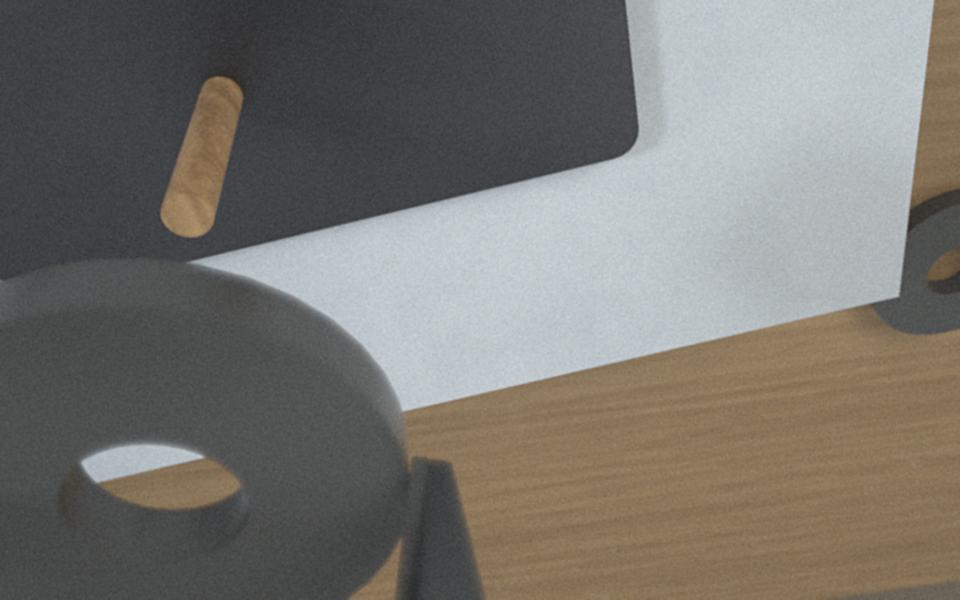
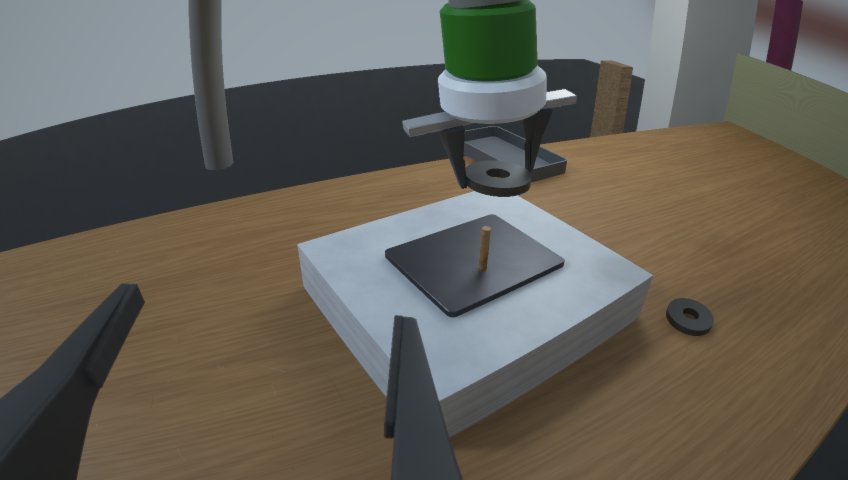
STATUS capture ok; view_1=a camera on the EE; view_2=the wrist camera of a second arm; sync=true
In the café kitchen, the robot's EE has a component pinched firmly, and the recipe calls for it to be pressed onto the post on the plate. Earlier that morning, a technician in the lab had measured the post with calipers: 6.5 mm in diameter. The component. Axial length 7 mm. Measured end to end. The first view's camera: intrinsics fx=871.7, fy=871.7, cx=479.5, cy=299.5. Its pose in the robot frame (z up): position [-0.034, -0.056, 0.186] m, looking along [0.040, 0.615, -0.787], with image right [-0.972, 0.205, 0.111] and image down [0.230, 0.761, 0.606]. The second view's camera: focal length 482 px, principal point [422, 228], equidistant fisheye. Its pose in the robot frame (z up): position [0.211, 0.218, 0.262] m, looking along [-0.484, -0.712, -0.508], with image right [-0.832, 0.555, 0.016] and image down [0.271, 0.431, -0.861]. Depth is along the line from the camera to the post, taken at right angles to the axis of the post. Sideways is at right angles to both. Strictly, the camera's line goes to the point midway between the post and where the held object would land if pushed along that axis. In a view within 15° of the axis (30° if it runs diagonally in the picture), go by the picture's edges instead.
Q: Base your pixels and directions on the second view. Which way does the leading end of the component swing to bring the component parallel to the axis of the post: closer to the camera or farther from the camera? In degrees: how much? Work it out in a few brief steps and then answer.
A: Leading end at [497, 182]
10 mm back along its center line: [498, 168]
If it were straight, that would be at [498, 168]
The difference has a component of 0.0 px farther from the camera
At about 0.58 px/mm, that's 0.0 / 0.58 = 0.0 mm
Its rear end leans asin(0.0 / 10) = 0° that way
Answer: 0°
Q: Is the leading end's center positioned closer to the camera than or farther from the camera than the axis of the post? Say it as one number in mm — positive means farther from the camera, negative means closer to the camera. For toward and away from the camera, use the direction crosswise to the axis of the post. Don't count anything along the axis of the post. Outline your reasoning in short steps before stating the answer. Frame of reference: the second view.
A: The second view: leading end at [497, 182], post at [486, 228]
The first view: leading end at [168, 453], post at [187, 215]
Let g be the gap along the axis, d the offset away from the second view's camera, and s the offset to the right in the second view
s ≈ 4.5 mm
In the second view it looks 32.2 mm out along the axis: 0.87 g + 0.5 d = 32.2
In the first view it looks 22.5 mm out along the axis: 0.55 g - 0.83 d + 0.11 s = 22.5
Solving: g = 37.8 mm, d = -1.4 mm
Answer: -1.4
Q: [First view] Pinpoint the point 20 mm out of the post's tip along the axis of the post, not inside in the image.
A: [159, 312]
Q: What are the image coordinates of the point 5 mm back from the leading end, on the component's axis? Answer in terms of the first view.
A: [158, 494]
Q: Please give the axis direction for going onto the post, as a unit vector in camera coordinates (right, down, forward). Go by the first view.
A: [-0.11, -0.61, 0.79]
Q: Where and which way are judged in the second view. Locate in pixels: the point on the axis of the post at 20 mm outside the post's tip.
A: [488, 203]
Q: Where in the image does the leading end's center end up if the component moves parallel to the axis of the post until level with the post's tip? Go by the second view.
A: [492, 229]
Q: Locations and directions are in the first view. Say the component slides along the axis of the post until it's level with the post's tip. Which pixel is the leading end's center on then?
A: [217, 236]
